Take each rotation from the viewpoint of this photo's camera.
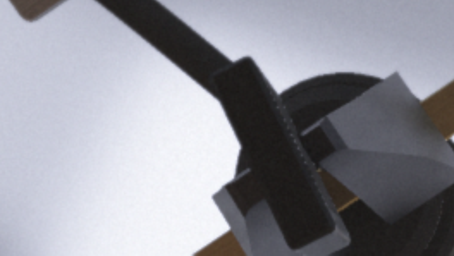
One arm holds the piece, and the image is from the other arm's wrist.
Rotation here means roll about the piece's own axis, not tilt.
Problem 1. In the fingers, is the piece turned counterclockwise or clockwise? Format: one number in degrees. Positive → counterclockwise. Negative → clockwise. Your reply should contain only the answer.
-7
